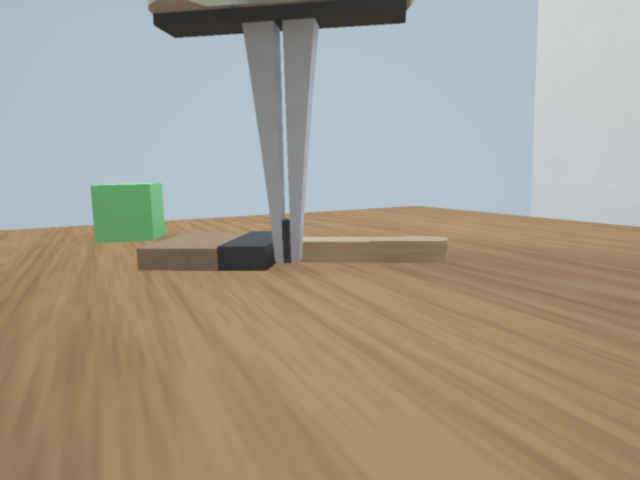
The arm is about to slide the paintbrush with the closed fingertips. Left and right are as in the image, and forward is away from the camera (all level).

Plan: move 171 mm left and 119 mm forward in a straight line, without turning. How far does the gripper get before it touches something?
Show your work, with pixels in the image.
Path of the gripper's tip: [288, 262] to [69, 238]
Height above the table: 5 mm to 5 mm
After 7 mm, a finger hits the paintbrush at [267, 244].
Answer: About 7 mm
